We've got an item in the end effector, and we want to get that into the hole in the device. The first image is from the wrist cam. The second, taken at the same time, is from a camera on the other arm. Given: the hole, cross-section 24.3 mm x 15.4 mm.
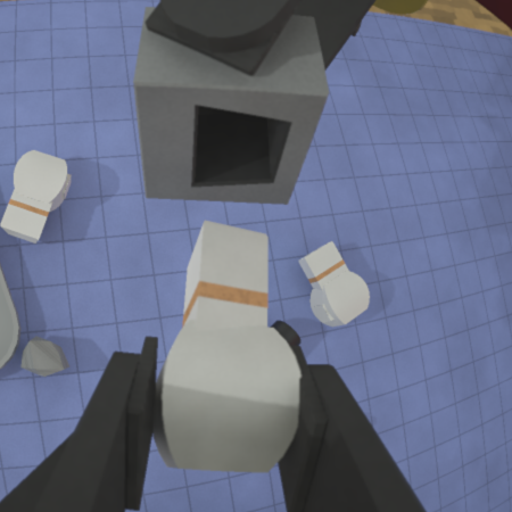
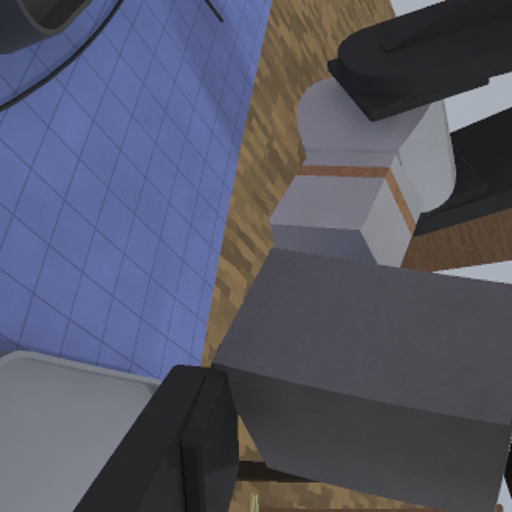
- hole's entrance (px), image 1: (237, 152)
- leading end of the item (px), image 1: (226, 247)
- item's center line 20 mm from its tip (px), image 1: (221, 342)
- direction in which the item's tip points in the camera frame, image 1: [0.08, -0.86, 0.51]
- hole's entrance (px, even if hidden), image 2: (408, 325)
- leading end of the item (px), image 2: (323, 254)
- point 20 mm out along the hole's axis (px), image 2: (439, 228)
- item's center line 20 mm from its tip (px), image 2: (361, 177)
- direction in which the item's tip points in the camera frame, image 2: [-0.33, 0.62, -0.72]
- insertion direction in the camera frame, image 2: [-0.31, 0.64, -0.70]
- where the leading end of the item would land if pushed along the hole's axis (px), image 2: (299, 307)
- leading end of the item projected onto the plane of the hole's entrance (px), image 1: (226, 199)

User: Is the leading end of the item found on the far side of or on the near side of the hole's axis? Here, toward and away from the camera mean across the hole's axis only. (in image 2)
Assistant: far side

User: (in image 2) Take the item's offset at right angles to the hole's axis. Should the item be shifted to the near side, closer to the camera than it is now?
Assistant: Yes

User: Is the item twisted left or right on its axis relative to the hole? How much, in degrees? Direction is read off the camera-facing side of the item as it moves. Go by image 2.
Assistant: 7 degrees left

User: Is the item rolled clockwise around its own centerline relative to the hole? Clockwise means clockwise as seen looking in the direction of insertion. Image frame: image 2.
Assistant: yes

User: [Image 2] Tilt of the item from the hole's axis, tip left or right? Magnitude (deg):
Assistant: 1 degree left

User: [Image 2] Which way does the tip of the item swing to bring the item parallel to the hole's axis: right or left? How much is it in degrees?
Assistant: 1 degree right

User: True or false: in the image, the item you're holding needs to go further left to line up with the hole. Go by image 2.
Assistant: False

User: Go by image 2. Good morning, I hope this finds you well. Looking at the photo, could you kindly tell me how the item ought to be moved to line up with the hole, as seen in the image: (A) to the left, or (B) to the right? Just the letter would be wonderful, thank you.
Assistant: B

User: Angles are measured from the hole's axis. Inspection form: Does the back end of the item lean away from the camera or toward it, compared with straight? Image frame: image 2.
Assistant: The back end leans 2° away from the camera.

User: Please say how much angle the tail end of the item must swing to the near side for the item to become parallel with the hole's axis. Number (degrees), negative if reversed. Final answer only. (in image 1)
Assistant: -1

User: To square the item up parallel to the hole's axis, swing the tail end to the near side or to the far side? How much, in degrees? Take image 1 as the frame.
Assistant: 1 degree to the far side
